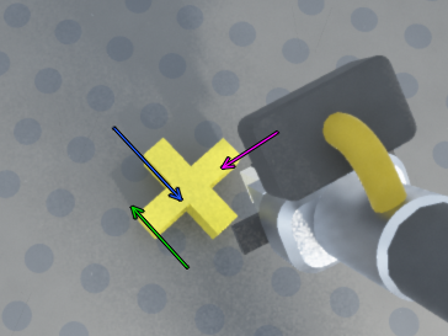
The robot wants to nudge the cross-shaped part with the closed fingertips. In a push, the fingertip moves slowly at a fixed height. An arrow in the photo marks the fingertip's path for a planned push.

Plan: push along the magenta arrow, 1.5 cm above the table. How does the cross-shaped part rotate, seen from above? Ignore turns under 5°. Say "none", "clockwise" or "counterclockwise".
none
